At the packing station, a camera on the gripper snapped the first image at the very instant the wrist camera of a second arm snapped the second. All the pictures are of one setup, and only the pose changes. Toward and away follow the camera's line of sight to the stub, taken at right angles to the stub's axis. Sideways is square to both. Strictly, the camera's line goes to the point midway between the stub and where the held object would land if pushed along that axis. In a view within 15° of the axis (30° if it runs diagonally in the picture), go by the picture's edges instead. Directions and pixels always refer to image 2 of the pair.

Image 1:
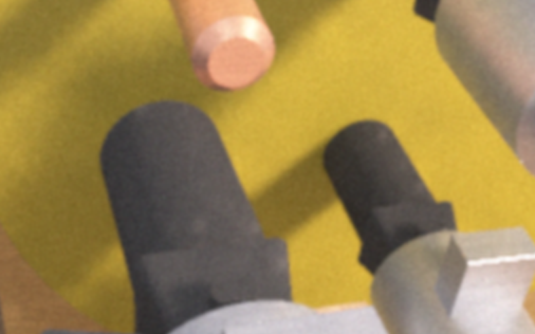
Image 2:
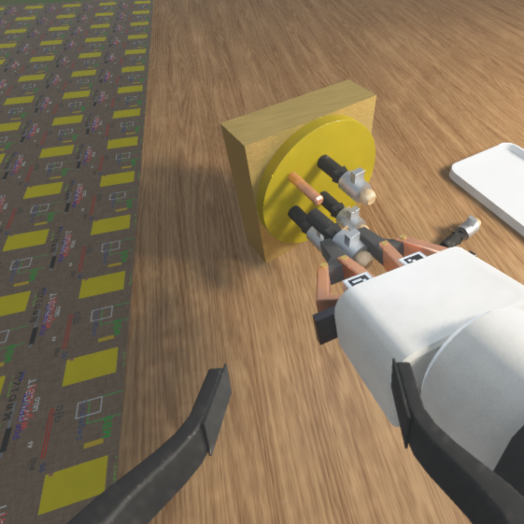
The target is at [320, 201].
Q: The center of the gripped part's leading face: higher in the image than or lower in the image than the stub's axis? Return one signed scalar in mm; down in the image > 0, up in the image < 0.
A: 12.2
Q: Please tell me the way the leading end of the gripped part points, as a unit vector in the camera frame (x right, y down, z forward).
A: [-0.66, -0.58, 0.48]

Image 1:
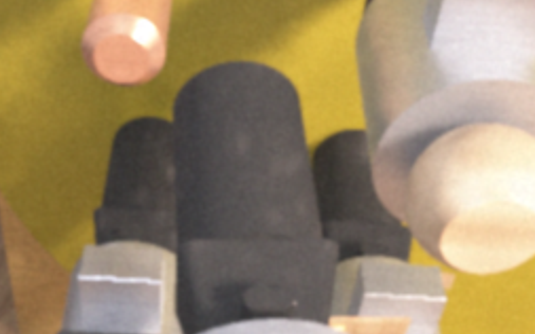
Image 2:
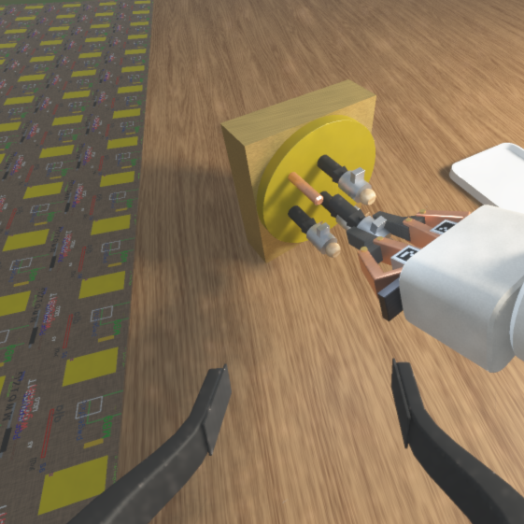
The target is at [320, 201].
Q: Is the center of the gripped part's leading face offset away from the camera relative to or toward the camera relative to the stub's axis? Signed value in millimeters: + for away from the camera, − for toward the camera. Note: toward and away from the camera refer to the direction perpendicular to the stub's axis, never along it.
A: 10.0
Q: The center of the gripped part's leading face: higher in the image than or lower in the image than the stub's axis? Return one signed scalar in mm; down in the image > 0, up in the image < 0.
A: -8.2
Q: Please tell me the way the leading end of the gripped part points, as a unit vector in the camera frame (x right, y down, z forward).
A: [-0.69, -0.62, 0.36]

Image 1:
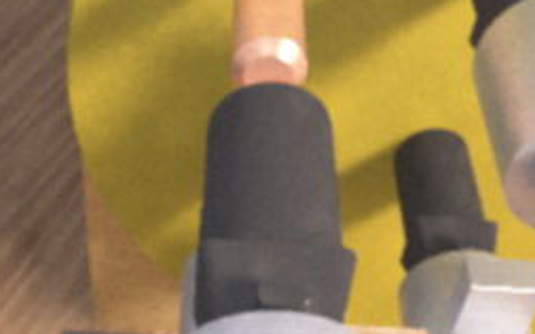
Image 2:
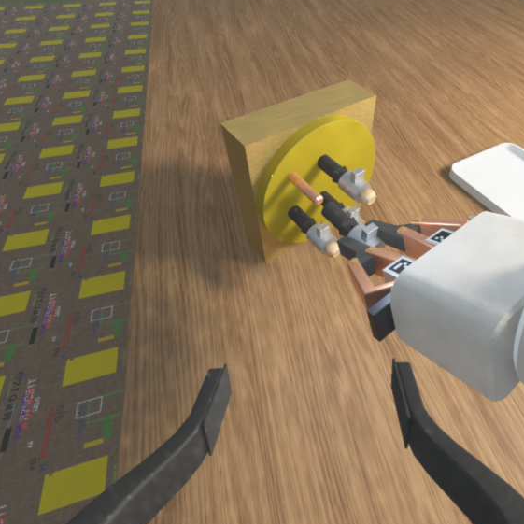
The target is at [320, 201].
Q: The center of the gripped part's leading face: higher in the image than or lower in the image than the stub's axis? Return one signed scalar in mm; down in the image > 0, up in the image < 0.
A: 0.0
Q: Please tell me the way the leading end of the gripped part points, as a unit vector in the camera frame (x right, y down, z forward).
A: [-0.63, -0.60, 0.49]
